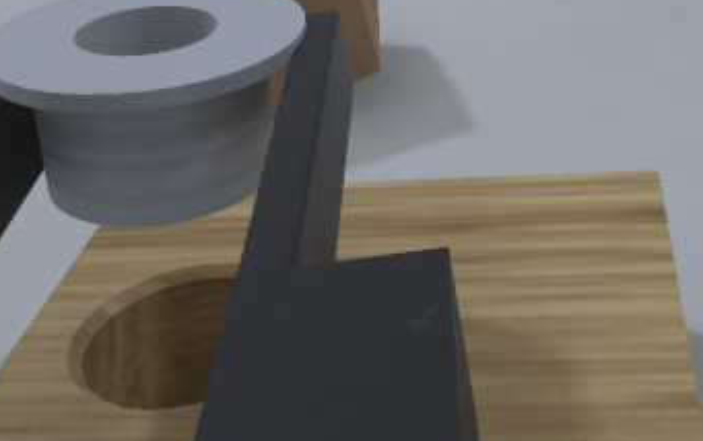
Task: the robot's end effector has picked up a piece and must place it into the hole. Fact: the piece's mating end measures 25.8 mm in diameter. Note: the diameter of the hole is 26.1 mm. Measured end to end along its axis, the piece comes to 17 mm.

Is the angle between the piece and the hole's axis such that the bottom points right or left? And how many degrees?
4° left
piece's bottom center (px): (164, 169)
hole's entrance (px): (188, 329)
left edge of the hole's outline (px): (79, 358)
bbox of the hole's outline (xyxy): [79, 269, 295, 400]
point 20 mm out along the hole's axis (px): (157, 183)
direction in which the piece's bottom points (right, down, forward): [0.04, 0.93, 0.36]
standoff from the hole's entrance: 21.3 mm
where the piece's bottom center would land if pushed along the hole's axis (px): (197, 324)
